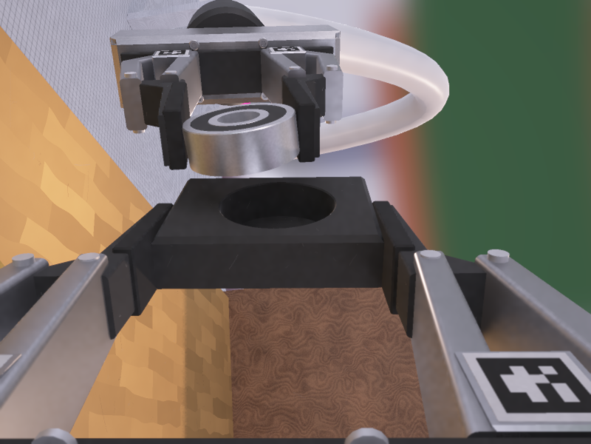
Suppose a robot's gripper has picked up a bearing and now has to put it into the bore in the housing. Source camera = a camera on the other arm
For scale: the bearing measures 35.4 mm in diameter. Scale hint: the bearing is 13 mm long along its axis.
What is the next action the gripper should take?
Tilt the bearing's back end 5° to the right, pivoting on its leading end. Move the bearing 9.7 mm to the right and 9.6 mm nearer to the camera. Then push it straight in.
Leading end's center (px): (244, 156)
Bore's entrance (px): (277, 202)
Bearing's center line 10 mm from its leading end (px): (239, 125)
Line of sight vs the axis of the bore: 67°
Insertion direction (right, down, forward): [0.02, 0.91, 0.42]
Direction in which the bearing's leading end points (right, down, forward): [0.11, 0.90, 0.43]
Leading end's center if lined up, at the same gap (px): (276, 164)
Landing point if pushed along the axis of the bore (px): (247, 192)
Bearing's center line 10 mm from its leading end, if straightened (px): (242, 125)
